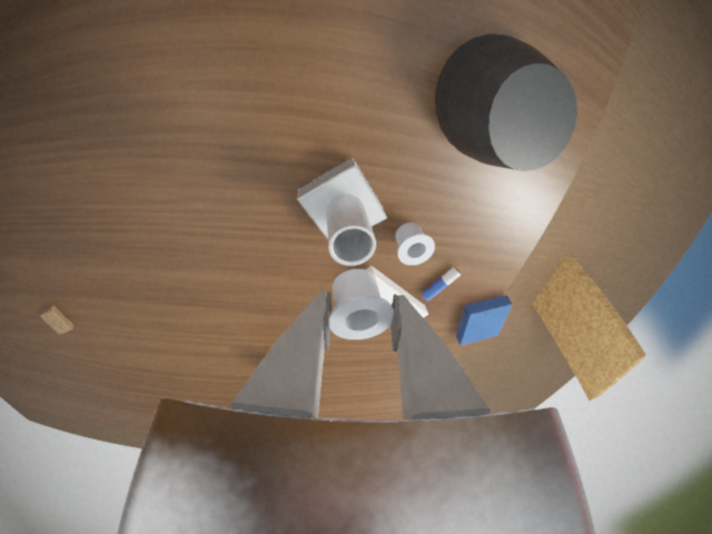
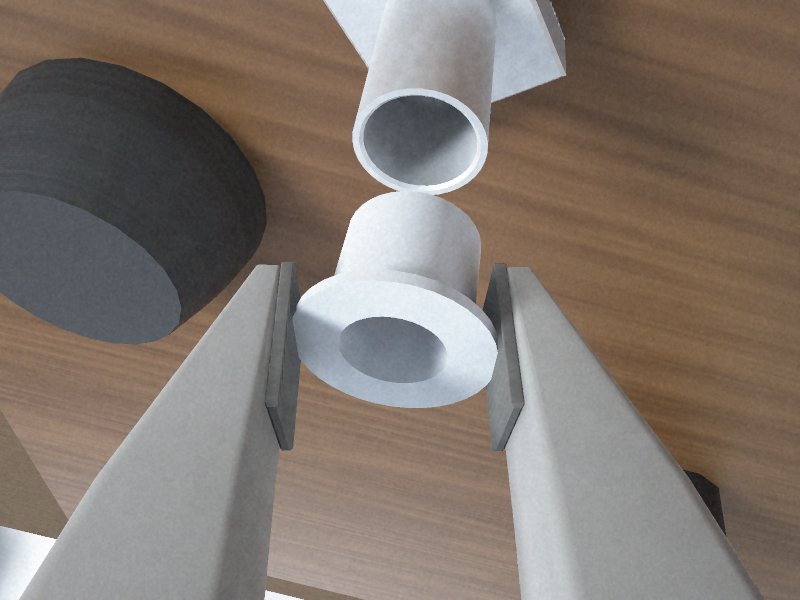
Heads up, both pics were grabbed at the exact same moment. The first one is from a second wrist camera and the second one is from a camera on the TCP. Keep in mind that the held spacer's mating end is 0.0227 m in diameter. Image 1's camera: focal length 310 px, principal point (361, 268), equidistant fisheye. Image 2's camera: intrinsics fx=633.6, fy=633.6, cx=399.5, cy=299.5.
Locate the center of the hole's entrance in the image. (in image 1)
(352, 246)
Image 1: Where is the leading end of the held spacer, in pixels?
(354, 285)
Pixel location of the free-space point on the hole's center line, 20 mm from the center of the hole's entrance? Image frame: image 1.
(356, 267)
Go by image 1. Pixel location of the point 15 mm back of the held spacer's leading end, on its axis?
(359, 307)
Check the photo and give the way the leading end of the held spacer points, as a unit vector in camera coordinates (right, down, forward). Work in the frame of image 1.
[-0.16, -0.67, 0.72]
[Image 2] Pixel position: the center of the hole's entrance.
(419, 146)
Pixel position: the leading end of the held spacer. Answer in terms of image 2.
(413, 243)
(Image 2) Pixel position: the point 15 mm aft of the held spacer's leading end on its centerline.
(400, 311)
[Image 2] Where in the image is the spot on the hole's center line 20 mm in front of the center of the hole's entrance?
(407, 219)
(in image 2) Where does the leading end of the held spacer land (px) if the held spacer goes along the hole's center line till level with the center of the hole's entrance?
(430, 130)
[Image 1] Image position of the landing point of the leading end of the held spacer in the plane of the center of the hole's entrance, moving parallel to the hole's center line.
(348, 252)
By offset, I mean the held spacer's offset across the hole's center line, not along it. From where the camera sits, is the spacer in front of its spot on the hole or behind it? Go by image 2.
in front
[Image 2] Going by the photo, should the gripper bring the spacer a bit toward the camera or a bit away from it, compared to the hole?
A bit away from the camera, 4 mm.
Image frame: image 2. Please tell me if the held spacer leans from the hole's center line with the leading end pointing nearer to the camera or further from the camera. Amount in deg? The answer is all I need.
Further, 4.8°
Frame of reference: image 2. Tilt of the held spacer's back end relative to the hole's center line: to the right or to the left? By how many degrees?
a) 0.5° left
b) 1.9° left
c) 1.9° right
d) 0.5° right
b
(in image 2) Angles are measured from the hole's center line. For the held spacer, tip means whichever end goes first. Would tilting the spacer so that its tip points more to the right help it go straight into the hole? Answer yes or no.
no
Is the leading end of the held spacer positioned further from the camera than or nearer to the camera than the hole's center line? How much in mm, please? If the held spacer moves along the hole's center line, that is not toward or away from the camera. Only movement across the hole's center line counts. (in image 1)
Further, 4 mm
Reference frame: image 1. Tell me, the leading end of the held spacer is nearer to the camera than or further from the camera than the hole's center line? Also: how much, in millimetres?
Further, 4 mm
